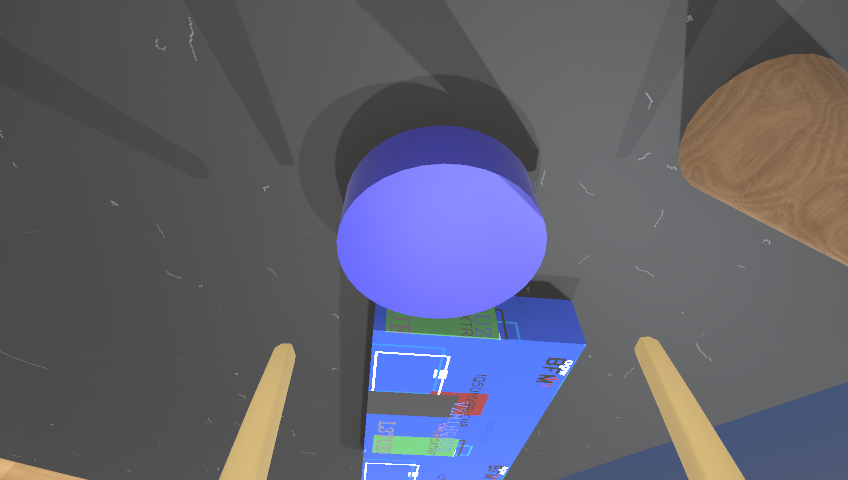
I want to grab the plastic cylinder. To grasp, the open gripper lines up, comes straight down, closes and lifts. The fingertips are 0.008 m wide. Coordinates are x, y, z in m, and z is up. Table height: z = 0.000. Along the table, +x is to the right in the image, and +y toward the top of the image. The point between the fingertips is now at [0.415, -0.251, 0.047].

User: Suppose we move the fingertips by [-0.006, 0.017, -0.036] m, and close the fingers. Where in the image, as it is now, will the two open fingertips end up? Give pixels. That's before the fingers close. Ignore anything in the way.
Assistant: [287, 220] and [591, 214]

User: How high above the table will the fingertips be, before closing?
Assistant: 0.012 m

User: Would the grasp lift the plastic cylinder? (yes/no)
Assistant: yes
